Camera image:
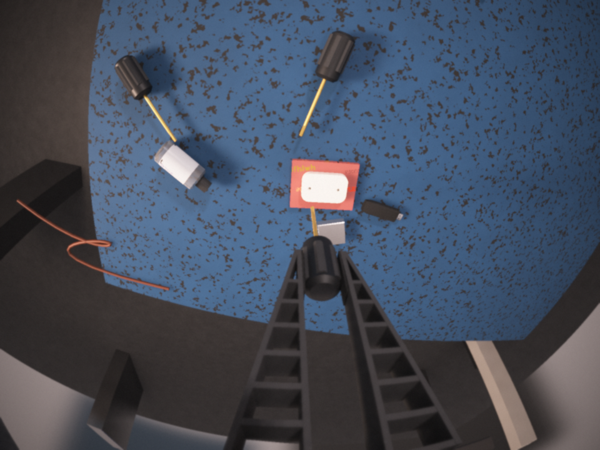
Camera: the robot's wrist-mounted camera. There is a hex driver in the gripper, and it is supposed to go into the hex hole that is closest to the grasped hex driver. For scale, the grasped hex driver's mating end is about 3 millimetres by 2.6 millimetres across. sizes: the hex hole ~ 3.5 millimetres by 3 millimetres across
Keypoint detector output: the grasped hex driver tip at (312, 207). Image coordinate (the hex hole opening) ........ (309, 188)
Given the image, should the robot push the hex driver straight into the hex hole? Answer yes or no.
Yes. It's lined up and straight, so push it straight in.
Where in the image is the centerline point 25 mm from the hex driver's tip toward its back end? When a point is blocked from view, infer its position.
(314, 223)
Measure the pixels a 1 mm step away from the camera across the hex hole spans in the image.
1.0
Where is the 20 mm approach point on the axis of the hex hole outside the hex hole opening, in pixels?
(311, 197)
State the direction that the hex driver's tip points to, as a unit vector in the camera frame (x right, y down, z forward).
[-0.02, -0.52, 0.85]
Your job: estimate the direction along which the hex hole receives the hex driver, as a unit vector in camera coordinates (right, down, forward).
[-0.02, -0.52, 0.85]
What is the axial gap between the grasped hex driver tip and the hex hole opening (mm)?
38.6 mm
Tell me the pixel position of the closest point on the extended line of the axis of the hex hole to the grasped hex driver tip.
(312, 207)
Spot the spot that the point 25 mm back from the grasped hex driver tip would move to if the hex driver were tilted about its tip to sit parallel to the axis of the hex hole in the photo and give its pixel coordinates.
(314, 223)
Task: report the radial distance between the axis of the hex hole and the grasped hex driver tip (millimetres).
0.2 mm
